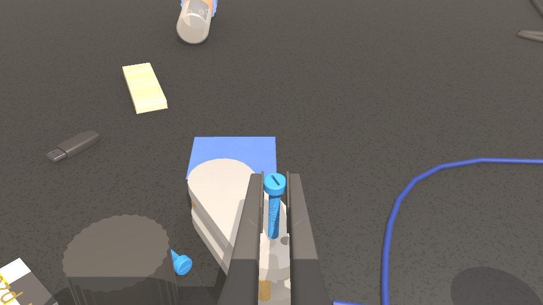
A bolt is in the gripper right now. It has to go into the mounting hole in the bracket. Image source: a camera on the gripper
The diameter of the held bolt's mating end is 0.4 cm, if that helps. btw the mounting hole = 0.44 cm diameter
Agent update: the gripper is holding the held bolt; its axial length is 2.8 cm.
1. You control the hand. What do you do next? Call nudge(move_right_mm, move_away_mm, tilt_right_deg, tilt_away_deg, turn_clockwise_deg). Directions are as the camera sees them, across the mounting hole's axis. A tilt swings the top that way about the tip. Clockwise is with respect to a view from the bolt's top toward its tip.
nudge(4.7, 0.2, -1, 6, 0)
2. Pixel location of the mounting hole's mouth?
(286, 240)
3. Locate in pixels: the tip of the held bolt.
(273, 235)
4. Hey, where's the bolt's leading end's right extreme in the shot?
(278, 235)
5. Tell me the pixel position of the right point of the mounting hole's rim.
(292, 240)
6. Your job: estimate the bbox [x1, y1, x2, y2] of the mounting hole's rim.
[280, 236, 292, 245]
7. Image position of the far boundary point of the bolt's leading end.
(273, 231)
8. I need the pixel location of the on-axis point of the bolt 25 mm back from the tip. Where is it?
(274, 187)
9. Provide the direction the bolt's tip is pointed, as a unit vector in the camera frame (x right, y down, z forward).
[-0.02, 0.75, 0.66]
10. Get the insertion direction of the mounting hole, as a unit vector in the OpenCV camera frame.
[0.00, 0.81, 0.58]
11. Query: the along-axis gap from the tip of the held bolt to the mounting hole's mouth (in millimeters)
3 mm
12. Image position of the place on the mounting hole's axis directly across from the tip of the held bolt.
(286, 235)
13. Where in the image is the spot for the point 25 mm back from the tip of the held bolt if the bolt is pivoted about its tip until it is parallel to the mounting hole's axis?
(273, 181)
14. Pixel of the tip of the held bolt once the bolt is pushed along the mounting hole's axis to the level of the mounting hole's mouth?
(273, 240)
